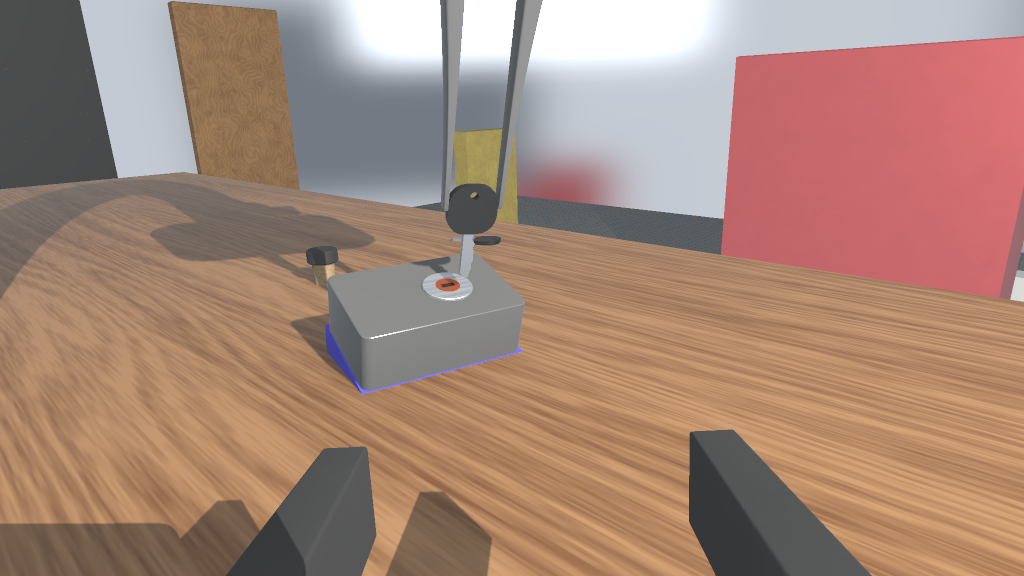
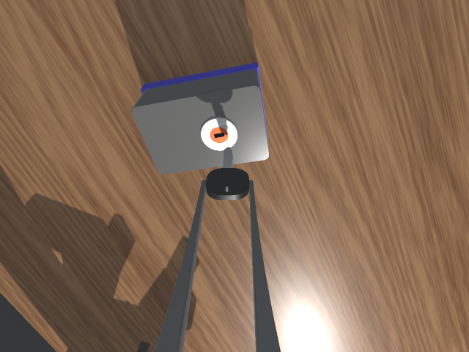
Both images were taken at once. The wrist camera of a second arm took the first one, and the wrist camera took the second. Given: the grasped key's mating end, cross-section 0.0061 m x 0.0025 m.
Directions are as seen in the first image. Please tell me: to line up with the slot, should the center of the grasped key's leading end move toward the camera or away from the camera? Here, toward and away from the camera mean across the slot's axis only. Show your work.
The first image: tip at (464, 276), slot at (447, 284)
The second image: tip at (228, 148), slot at (219, 135)
Let g be the gap along the axis, d the offset away from the first image's camera, and s the offset to the right in the first image
s ≈ 7.9 mm
In the first image it looks 4.8 mm out along the axis: 0.85 g + 0.52 d - 0.01 s = 4.8
In the second image it looks 7.8 mm out along the axis: 0.51 g - 0.85 d + 0.15 s = 7.8
Solving: g = 7.7 mm, d = -3.2 mm
Answer: away
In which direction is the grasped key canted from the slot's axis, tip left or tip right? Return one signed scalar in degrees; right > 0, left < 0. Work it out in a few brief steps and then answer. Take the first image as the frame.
Tip at (464, 276)
30 mm back along its center line: (470, 219)
If it were straight, that would be at (470, 219)
The difference has a component of 0.7 px right
At about 2.2 px/mm, that's 0.7 / 2.2 = 0.3 mm
Its rear end leans asin(0.3 / 30) = 1° that way, so its tip points left
Answer: -1
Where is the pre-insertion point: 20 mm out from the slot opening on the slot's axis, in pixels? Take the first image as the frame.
(450, 249)
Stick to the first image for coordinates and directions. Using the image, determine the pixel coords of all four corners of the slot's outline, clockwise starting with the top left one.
(440, 284), (452, 282), (455, 285), (442, 287)
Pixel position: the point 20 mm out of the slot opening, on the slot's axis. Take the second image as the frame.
(217, 152)
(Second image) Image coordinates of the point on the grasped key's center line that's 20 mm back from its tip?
(228, 166)
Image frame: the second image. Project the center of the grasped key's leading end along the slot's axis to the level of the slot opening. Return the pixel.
(229, 142)
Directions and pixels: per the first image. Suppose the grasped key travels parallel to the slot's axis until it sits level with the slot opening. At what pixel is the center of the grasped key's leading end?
(463, 289)
